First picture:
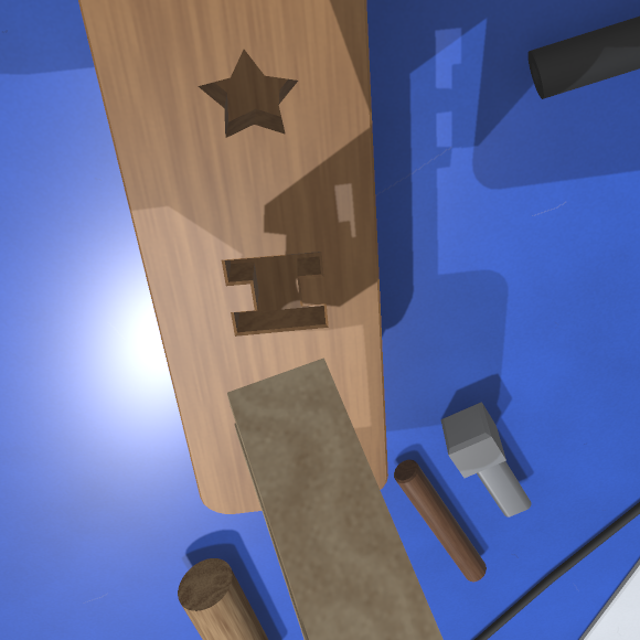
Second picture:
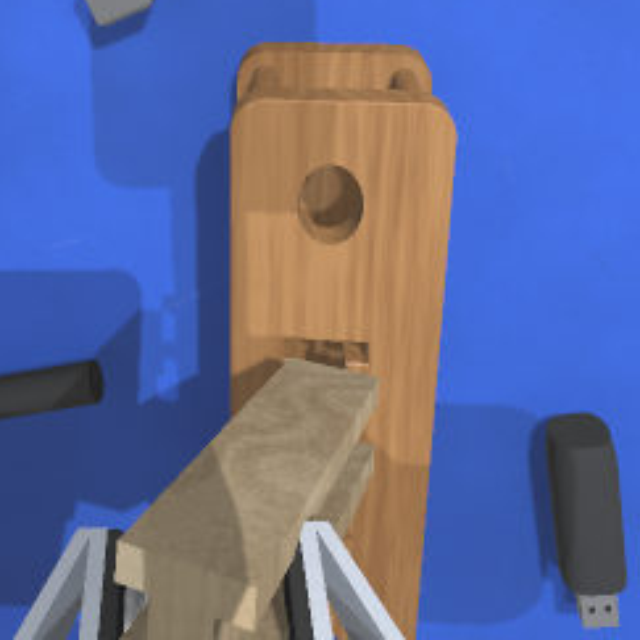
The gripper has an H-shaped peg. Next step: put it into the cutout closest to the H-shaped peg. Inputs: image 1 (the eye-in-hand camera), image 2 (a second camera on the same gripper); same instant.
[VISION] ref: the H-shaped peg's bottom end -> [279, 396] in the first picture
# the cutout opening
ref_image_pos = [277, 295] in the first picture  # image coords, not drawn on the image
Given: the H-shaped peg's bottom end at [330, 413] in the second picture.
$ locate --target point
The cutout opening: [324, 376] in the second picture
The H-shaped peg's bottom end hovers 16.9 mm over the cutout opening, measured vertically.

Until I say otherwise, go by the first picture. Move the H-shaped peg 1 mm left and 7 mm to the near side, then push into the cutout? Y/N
No. Tilt the H-shaped peg's rear end 20° left and 19° to the near side, pivoting on its leading end. Then make that move, and guide it straight in.
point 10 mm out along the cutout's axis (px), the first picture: [275, 333]
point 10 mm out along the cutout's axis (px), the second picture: [327, 417]
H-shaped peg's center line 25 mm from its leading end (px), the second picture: [286, 479]
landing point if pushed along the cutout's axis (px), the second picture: [325, 344]
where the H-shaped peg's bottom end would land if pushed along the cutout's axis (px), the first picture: [281, 327]
